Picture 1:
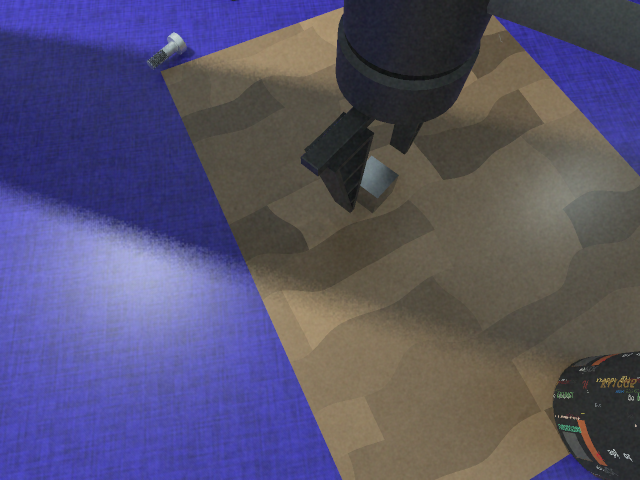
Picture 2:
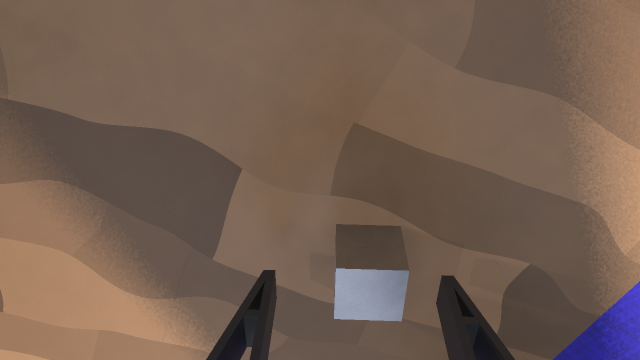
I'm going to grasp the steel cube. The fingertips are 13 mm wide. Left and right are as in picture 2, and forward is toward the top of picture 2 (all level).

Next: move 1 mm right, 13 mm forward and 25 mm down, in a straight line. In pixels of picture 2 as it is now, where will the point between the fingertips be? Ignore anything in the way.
[358, 211]

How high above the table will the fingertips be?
-10 mm

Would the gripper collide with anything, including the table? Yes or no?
Yes
